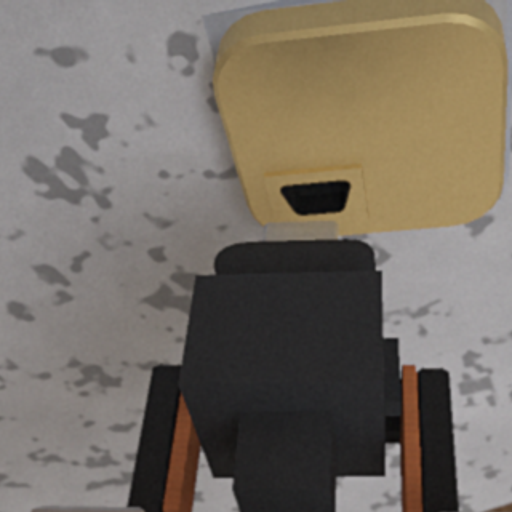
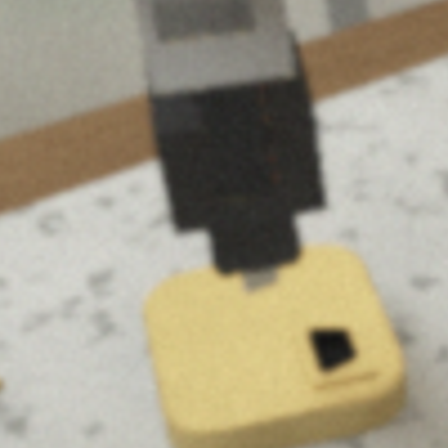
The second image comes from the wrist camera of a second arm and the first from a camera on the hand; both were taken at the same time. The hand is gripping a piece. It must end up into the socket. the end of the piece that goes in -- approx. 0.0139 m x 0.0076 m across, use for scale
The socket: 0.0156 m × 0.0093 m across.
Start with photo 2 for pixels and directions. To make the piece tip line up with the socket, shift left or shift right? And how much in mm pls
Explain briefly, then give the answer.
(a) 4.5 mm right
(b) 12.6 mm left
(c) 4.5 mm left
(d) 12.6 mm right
Leading end at [259, 272], socket at [333, 347]
Gap along the axis ≈ 24.0 mm
Pushed straight in, it lands at [274, 360]
Its miss has a component of 59.7 px left
Scale that way ≈ 4.73 px/mm
Offset = 59.7 / 4.73 = 12.6 mm
Answer: d
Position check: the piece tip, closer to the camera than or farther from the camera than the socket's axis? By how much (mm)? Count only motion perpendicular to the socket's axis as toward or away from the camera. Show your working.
Photo 2: leading end at [259, 272], socket at [333, 347]
Photo 1: leading end at [302, 235], socket at [317, 198]
Let g be the gap along the axis, d the offset away from photo 2's camera, and s the offset to the right in photo 2
s ≈ -12.6 mm
In photo 2 it looks 16.9 mm out along the axis: 0.75 g + 0.66 d + 0.02 s = 16.9
In photo 1 it looks -2.4 mm across the axis (right is positive): 1.0 d + 0.08 s = -2.4
Solving: g = 24.1 mm, d = -1.4 mm
Answer: closer, 1.4 mm
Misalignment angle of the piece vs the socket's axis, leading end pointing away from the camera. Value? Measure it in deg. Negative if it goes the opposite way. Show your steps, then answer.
If it were straight, the piece would be seen about 52° from end-on
It's seen about 52° from end-on
Its tail end leans 52 - 52 = 0°
Answer: 0
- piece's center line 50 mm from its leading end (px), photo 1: [288, 466]
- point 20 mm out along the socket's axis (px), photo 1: [314, 266]
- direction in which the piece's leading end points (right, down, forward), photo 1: [0.02, -0.82, 0.58]
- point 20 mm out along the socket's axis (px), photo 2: [323, 273]
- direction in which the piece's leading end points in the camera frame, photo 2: [0.09, 0.76, 0.64]
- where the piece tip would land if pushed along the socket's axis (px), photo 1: [307, 152]
